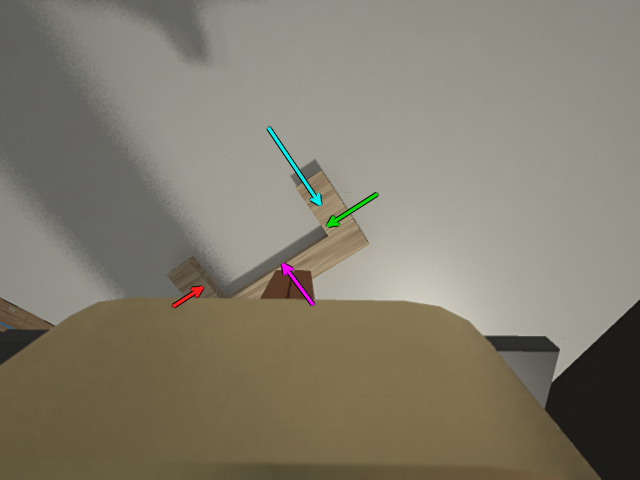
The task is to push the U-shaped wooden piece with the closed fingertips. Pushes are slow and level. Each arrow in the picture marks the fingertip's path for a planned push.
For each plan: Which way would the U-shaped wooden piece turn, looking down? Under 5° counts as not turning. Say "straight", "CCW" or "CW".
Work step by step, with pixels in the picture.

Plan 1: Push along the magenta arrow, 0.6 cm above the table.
Center of mass: (274, 267)
Path: (312, 304) to (283, 265)
Looking along the push, its line passes 0.7 cm right of the center of mass.
Pushing on the right turns it counterclockwise.
Answer: CCW
